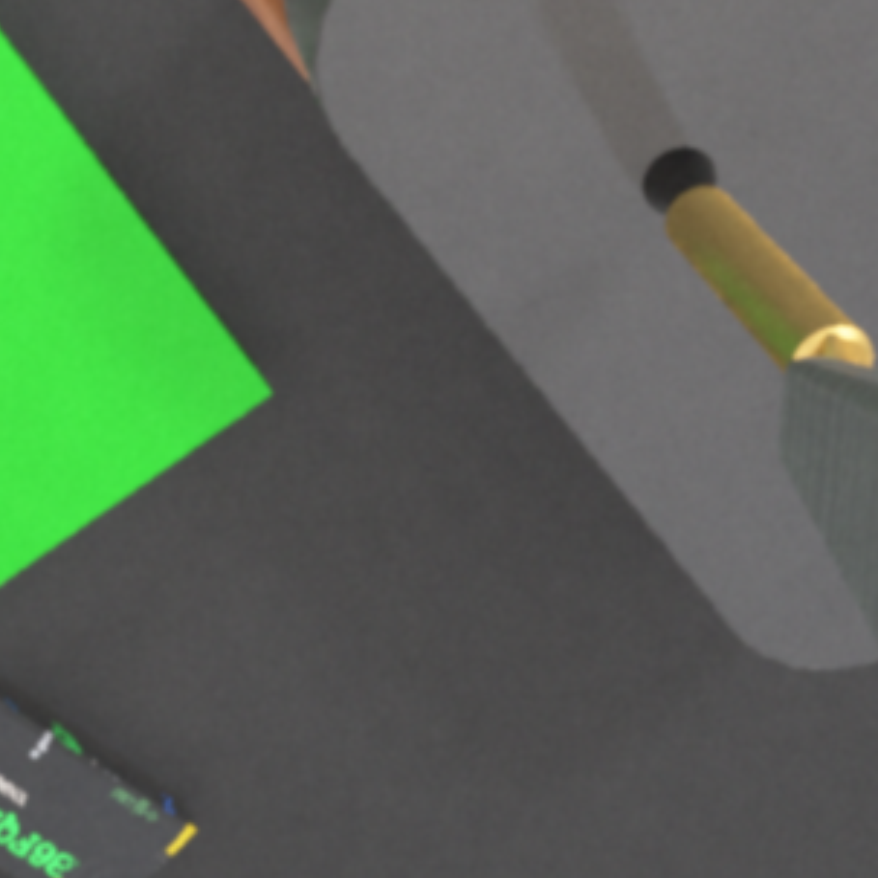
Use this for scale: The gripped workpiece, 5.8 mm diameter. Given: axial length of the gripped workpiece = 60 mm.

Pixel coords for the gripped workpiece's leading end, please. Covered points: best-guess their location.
[697, 216]
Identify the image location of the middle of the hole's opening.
[679, 181]
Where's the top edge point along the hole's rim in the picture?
[684, 146]
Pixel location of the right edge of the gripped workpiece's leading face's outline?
[724, 216]
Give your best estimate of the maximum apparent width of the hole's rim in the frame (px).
78
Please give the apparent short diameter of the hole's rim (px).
66
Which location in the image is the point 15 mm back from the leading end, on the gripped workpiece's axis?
[767, 293]
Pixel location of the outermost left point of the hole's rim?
[642, 182]
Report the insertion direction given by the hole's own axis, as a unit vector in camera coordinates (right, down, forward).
[-0.02, -0.44, 0.90]
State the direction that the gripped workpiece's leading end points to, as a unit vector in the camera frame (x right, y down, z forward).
[-0.06, -0.44, 0.89]
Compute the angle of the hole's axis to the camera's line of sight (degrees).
28
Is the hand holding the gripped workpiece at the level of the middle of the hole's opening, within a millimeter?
no
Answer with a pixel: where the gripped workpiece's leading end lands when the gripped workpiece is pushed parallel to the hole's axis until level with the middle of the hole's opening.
[676, 190]
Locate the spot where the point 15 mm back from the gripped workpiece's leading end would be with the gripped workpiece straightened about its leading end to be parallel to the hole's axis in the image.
[759, 294]
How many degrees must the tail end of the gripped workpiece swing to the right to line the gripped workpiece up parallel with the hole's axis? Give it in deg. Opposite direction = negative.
-3
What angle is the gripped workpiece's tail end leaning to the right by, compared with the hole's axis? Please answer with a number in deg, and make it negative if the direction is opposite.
3
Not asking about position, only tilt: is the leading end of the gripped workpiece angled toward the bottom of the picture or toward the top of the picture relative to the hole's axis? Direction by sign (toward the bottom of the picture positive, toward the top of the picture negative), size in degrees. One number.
0
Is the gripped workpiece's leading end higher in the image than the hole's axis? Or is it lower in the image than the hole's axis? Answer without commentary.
lower
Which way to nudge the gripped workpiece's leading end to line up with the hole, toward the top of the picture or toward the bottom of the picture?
up
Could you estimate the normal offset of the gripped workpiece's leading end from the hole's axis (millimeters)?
0.8
